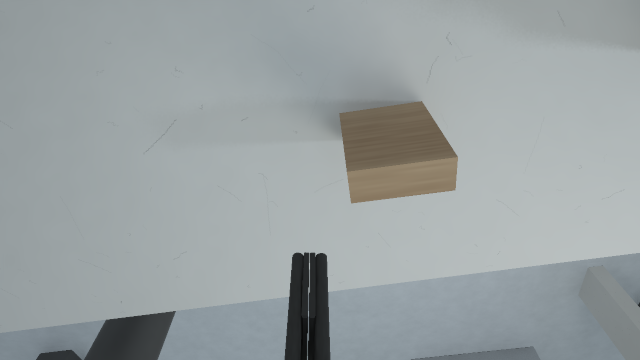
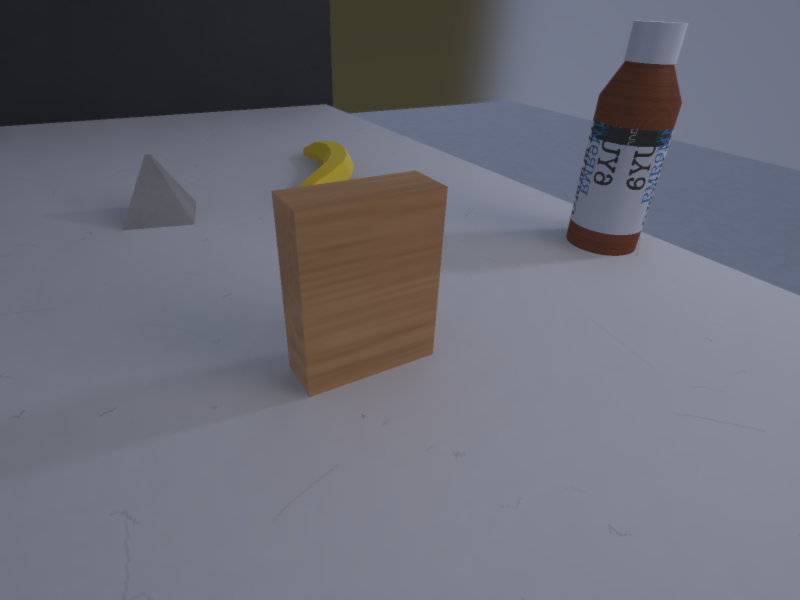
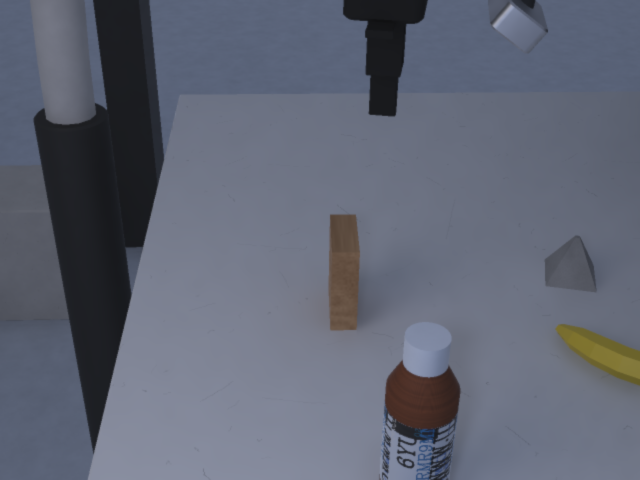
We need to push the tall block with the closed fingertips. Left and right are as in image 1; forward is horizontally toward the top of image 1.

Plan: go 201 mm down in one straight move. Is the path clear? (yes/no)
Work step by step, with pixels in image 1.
Path of the gripper's tip: [309, 276] to [313, 75]
Height above the table: 167 mm to -34 mm
After 169 mm, a finger hits the table at [315, 75].
Answer: no
